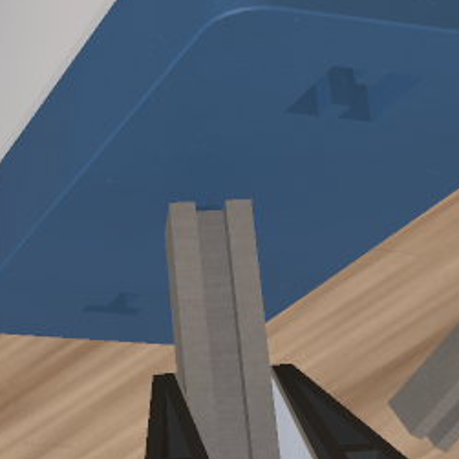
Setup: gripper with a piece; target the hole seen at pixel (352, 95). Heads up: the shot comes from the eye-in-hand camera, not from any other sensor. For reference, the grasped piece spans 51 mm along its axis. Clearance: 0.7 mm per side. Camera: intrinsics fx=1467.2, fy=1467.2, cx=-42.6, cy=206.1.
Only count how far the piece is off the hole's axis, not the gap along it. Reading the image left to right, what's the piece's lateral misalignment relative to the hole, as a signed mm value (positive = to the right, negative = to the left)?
-19.8 mm

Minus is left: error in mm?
-19.8 mm

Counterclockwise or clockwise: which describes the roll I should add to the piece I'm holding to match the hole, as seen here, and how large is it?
Clockwise, 20°.

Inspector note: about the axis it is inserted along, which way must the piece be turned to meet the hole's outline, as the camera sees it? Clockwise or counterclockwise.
clockwise

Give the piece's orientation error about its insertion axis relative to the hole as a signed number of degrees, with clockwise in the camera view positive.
-20°

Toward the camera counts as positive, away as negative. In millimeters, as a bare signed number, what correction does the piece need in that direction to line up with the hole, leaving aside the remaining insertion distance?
19.9

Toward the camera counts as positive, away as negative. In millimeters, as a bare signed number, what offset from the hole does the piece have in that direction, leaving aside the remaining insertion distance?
-19.9

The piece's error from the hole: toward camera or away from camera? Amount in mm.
Away from camera, 19.9 mm.
